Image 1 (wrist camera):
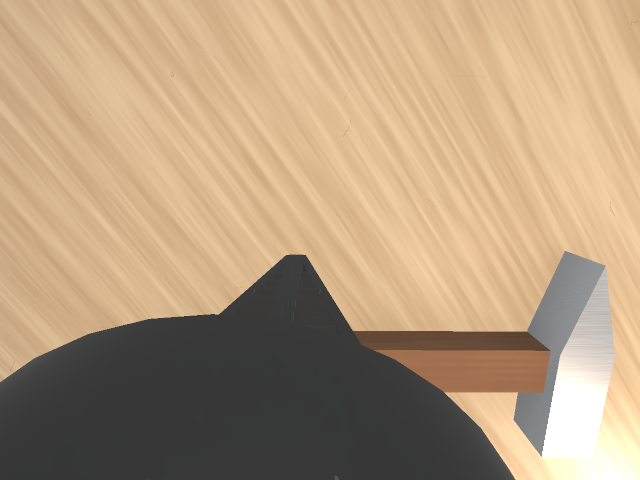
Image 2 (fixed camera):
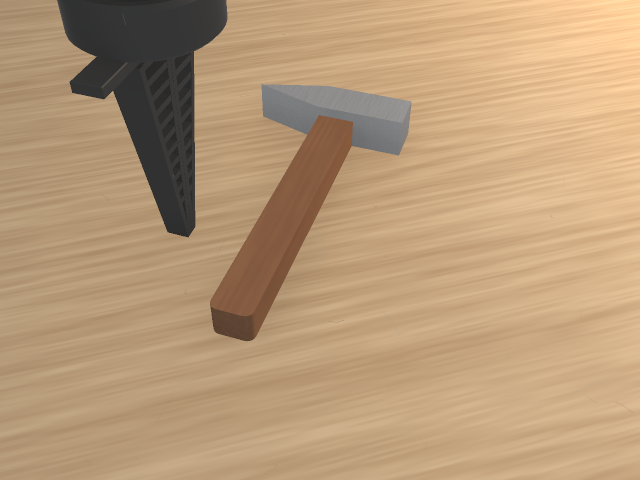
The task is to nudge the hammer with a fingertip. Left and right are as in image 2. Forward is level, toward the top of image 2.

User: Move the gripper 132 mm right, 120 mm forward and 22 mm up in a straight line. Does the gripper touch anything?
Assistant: No
